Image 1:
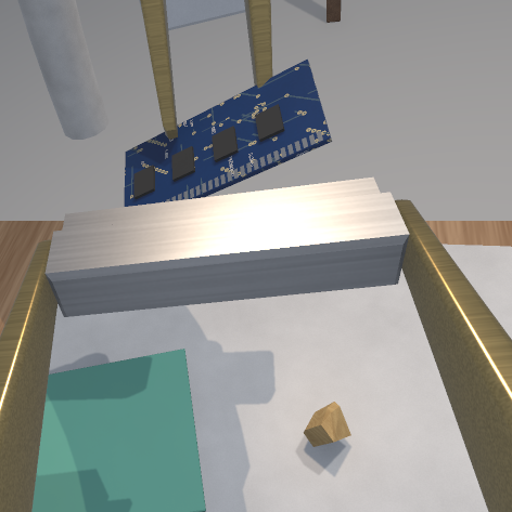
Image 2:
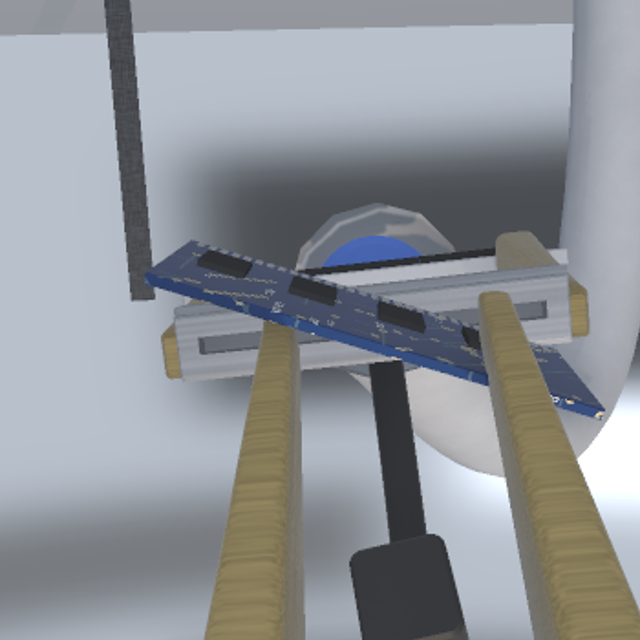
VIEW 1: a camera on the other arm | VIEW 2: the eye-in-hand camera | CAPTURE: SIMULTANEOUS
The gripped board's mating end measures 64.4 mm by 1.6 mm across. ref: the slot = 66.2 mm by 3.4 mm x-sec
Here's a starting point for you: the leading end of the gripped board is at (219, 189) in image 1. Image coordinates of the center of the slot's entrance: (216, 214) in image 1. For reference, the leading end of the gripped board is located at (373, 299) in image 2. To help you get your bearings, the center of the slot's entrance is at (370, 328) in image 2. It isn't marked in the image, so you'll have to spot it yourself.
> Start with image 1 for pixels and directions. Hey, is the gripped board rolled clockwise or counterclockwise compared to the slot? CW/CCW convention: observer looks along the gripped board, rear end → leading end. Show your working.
Across its leading end, its midline runs from (127, 229) to (327, 141)
Matched to the slot, that would run from (111, 202) to (332, 175)
So it's rolled about 23° clockwise
Final answer: Clockwise
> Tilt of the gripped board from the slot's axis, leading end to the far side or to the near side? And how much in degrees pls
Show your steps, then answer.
Leading end at (219, 189)
30 mm back along its center line: (211, 120)
If it were straight, that would be at (212, 131)
The difference has a component of 11.6 px to the near side
At about 2.83 px/mm, that's 11.6 / 2.83 = 4.1 mm
Its rear end leans asin(4.1 / 30) = 8° that way, so its leading end points to the far side
Final answer: 8° to the far side
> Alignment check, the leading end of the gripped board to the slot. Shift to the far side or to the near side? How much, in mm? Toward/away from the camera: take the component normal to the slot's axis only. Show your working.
Leading end at (219, 189), slot at (216, 214)
Gap along the axis ≈ 18.2 mm
Pushed straight in, it lands at (224, 231)
Its miss has a component of 18.5 px to the far side
Scale that way ≈ 2.99 px/mm
Offset = 18.5 / 2.99 = 6.2 mm
Final answer: 6.2 mm to the near side
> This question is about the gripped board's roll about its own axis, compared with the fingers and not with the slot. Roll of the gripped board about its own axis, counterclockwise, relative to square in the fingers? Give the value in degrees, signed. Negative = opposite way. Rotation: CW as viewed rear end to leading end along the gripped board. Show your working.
Across its leading end, its midline runs from (127, 229) to (327, 141)
Square in the fingers, that would run from (111, 202) to (332, 175)
So it's rolled about 23° clockwise
Final answer: -23
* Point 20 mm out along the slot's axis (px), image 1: (211, 167)
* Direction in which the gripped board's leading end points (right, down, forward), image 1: [0.02, 0.82, -0.57]
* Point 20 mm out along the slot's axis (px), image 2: (368, 337)
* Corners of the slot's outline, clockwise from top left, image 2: (197, 337), (546, 300), (547, 318), (200, 355)
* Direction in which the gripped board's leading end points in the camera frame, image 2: [0.06, -0.30, 0.95]
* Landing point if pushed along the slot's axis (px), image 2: (374, 294)
